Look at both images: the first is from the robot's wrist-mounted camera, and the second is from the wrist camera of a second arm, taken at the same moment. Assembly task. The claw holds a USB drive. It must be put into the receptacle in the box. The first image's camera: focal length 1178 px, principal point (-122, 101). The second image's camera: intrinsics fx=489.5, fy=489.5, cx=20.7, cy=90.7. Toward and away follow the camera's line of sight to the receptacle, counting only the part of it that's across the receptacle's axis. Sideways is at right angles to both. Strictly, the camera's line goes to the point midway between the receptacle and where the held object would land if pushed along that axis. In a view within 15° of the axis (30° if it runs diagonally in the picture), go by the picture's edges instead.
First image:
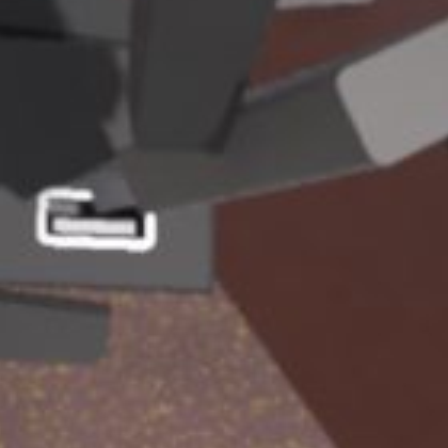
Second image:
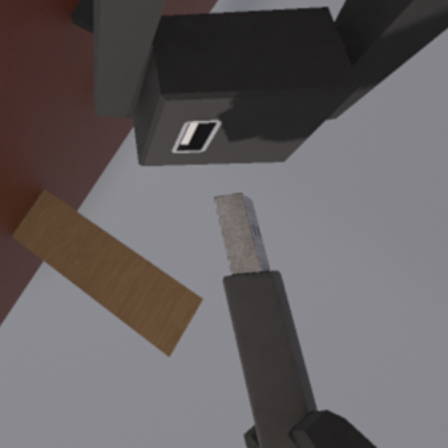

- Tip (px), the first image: (134, 173)
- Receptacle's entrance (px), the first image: (96, 219)
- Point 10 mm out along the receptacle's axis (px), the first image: (122, 216)
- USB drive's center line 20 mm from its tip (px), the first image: (232, 143)
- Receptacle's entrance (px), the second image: (195, 137)
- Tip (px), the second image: (233, 197)
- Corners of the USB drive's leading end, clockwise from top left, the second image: (212, 196), (242, 191), (252, 199), (225, 203)
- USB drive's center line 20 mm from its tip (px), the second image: (265, 328)
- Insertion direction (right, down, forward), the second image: [0.00, -0.87, 0.50]
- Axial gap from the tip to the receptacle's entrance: 10.9 mm
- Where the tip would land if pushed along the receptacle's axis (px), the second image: (220, 139)
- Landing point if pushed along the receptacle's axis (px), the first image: (106, 179)
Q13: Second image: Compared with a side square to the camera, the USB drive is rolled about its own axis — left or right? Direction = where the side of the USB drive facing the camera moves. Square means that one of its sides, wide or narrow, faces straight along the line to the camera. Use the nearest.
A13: Left
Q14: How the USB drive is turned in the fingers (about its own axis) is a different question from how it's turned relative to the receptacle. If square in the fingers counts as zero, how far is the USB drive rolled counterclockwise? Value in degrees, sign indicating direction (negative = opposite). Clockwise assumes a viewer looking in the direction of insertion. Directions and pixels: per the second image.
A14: +25
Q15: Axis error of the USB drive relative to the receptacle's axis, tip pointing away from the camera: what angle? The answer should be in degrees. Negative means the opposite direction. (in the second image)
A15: -10
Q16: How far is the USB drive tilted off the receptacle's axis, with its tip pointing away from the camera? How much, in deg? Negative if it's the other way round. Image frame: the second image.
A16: -10
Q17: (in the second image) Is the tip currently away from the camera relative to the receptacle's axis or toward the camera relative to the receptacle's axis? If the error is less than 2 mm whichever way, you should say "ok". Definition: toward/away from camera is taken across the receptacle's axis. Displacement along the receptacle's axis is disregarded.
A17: Away
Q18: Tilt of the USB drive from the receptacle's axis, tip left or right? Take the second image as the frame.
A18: Left
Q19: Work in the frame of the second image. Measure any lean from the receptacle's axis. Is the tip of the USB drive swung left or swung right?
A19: It's swung left.
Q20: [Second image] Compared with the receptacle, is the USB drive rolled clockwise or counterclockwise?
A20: Counterclockwise
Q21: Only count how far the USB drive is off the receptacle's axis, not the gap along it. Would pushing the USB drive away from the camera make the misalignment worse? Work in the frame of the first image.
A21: Yes
